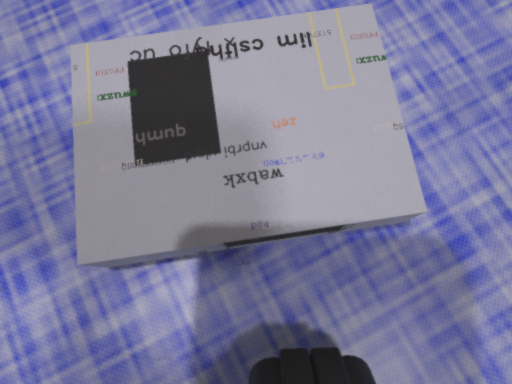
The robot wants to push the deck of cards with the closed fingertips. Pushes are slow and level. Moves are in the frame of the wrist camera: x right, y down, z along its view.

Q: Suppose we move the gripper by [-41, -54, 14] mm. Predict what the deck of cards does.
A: It slides, and turns clockwise by about 35° (seen from above).

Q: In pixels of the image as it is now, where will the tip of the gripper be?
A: [146, 153]

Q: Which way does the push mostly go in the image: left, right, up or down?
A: up
